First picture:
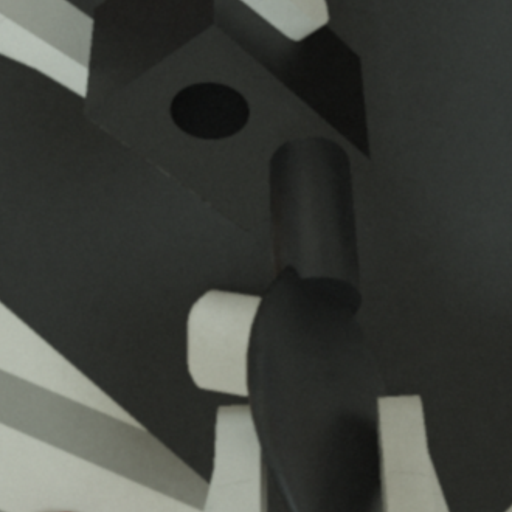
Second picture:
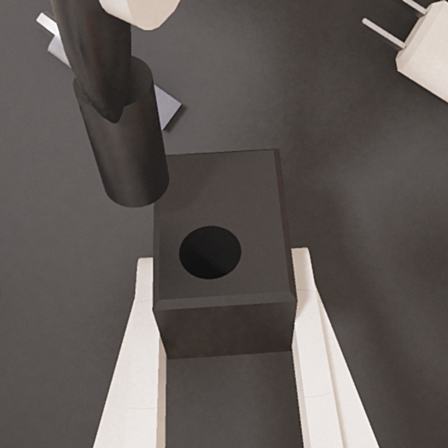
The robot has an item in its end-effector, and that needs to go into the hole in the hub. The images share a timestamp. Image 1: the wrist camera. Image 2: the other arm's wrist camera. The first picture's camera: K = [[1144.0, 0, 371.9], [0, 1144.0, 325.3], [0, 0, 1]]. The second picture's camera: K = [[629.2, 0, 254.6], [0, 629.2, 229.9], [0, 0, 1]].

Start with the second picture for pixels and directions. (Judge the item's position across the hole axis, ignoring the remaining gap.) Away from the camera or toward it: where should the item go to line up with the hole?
Toward it
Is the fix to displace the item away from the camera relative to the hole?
No
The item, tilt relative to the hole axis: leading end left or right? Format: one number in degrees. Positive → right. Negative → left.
-1
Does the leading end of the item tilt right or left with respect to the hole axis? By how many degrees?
Left, 1°
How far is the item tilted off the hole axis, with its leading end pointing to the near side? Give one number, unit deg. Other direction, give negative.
+1
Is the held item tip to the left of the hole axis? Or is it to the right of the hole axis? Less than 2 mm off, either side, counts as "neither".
Left
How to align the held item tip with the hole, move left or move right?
Right
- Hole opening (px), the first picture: (209, 111)
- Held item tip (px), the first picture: (309, 163)
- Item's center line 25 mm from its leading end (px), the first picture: (317, 309)
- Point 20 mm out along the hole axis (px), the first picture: (208, 215)
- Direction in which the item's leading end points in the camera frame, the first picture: [-0.07, -0.83, 0.55]
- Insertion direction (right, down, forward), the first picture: [-0.07, -0.82, 0.57]
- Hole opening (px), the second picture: (210, 251)
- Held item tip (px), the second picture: (137, 183)
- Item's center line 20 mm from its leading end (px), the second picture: (117, 100)
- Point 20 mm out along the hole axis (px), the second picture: (202, 187)
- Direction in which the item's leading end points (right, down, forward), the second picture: [-0.01, 0.56, 0.83]
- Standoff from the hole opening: 12.1 mm
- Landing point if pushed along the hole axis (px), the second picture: (147, 221)
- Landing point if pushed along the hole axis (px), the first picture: (306, 102)
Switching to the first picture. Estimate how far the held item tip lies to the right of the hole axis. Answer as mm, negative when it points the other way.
+14.1
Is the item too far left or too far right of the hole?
right
